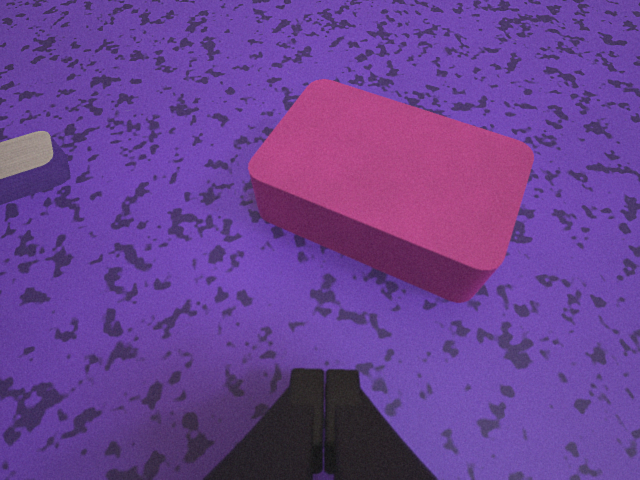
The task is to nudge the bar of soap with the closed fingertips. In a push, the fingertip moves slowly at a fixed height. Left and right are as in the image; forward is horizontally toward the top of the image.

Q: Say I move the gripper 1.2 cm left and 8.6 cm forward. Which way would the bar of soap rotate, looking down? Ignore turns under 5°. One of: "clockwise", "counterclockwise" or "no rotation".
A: clockwise
